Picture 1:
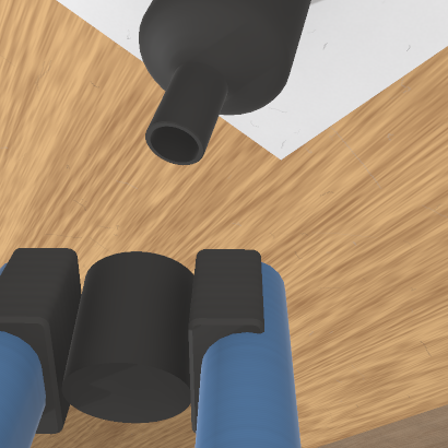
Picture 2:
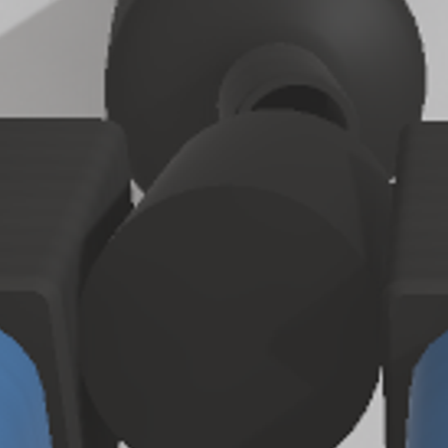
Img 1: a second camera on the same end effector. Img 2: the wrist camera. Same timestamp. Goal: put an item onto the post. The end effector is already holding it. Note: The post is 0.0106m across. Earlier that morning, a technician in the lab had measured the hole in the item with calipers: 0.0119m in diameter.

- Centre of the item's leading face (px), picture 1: (142, 284)
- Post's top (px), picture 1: (174, 144)
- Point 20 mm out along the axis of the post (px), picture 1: (132, 240)
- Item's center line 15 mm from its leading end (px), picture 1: (128, 389)
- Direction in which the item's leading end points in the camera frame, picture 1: [0.02, -0.67, 0.75]
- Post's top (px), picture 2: (295, 138)
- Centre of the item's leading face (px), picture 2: (276, 234)
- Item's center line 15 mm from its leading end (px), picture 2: (232, 331)
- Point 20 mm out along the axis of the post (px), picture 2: (326, 202)
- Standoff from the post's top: 26.6 mm
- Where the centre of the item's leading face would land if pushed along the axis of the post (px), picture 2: (246, 142)
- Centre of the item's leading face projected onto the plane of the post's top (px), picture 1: (196, 148)
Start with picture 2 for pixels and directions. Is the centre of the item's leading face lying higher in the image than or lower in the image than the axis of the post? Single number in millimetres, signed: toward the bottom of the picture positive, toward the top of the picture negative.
0.1
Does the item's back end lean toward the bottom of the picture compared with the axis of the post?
Yes
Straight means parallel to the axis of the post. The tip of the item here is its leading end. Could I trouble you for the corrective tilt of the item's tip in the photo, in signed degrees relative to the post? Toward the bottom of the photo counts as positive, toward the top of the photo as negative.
+3.2°
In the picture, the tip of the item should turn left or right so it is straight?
left
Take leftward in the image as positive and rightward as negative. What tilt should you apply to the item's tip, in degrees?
13.6°
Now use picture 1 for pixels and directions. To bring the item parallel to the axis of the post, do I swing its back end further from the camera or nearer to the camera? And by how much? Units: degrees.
Further, 7.5 degrees
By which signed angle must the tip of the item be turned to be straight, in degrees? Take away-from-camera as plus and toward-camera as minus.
-7.5°
